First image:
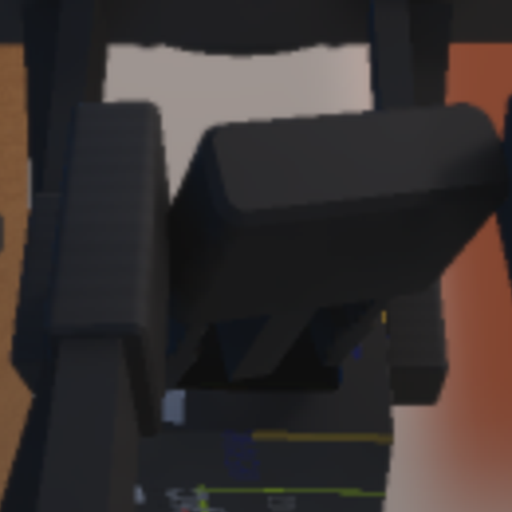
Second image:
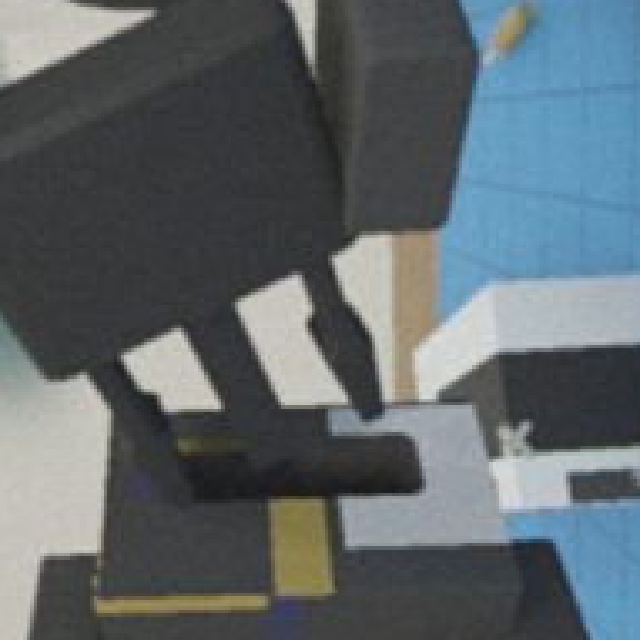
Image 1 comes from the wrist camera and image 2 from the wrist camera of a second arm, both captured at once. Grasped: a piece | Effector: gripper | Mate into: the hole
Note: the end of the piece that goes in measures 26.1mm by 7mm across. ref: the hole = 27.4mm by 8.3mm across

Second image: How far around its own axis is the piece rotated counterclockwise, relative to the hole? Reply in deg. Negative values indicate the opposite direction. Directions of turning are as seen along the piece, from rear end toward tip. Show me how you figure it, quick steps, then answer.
Across its tip, its midline runs from x=166, y=487 to x=374, y=391
Matched to the hole, that would run from x=162, y=464 to x=382, y=413
So it's rolled about 15° counterclockwise
So: +15
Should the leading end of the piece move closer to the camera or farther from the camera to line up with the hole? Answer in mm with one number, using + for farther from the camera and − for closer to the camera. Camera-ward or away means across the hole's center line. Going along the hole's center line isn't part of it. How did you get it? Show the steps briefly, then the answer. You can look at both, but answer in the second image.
The second image: tip at x=269, y=439, hole at x=289, y=467
The first image: tip at x=241, y=348, hole at x=226, y=354
Let g be the gap along the axis, d the offset away from the second image's camera, and s the offset to the right in the second image
s ≈ -2.0 mm
In the second image it looks 2.7 mm out along the axis: 0.62 g + 0.79 d + 0.01 s = 2.7
In the first image it looks 0.4 mm out along the axis: 0.37 g - 0.91 d + 0.2 s = 0.4
Solving: g = 3.6 mm, d = 0.6 mm
So: -0.6
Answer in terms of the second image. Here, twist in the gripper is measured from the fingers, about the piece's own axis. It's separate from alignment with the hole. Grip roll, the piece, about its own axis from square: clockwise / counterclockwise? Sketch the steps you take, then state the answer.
Across its tip, its midline runs from x=166, y=487 to x=374, y=391
Square in the fingers, that would run from x=162, y=467 to x=381, y=410
So it's rolled about 14° counterclockwise
So: counterclockwise
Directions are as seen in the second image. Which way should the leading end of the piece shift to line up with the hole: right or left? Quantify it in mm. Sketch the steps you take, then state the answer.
Tip at x=269, y=439, hole at x=289, y=467
Gap along the axis ≈ 3.7 mm
Pushed straight in, it lands at x=269, y=462
Its miss has a component of 19.3 px left
Scale that way ≈ 9.58 px/mm
Offset = 19.3 / 9.58 = 2.0 mm
So: right, 2.0 mm
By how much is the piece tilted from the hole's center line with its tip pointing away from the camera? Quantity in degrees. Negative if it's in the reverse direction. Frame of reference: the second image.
+2
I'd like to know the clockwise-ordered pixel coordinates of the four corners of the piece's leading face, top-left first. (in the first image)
x=139, y=332, x=324, y=306, x=341, y=364, x=150, y=395
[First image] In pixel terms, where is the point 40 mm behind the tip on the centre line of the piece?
x=348, y=181
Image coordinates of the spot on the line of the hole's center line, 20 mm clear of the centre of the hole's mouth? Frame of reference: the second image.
x=291, y=329
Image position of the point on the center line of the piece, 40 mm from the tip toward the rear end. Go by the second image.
x=116, y=126
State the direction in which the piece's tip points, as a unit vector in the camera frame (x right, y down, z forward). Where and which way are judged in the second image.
[0.33, 0.68, 0.65]
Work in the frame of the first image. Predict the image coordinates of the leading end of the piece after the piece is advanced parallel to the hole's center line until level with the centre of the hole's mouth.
x=242, y=361
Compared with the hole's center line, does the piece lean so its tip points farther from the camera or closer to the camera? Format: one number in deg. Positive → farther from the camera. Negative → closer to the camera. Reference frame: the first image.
+2
